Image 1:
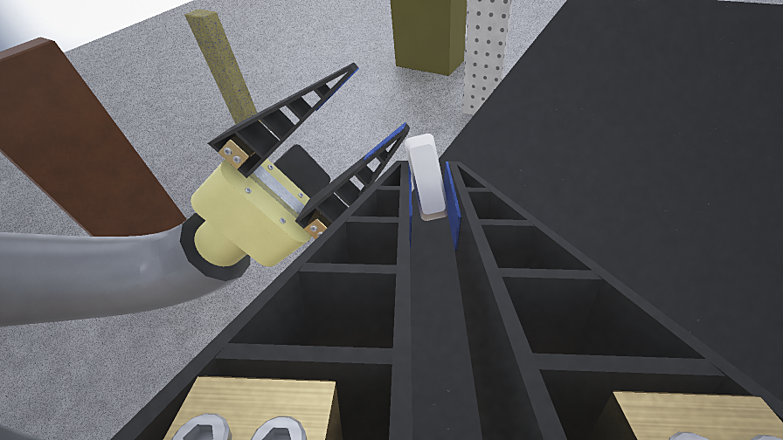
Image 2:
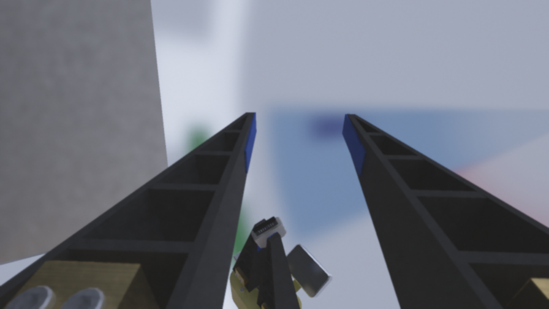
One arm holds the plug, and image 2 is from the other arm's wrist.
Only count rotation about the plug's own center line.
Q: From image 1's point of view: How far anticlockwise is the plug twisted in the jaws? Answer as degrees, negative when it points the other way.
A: 14
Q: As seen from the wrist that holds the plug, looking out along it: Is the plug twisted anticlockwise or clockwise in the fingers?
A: anticlockwise
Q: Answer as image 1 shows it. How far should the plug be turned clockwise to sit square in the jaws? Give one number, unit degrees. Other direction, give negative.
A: 14
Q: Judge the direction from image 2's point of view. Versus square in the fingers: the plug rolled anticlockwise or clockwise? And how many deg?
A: clockwise, 14°
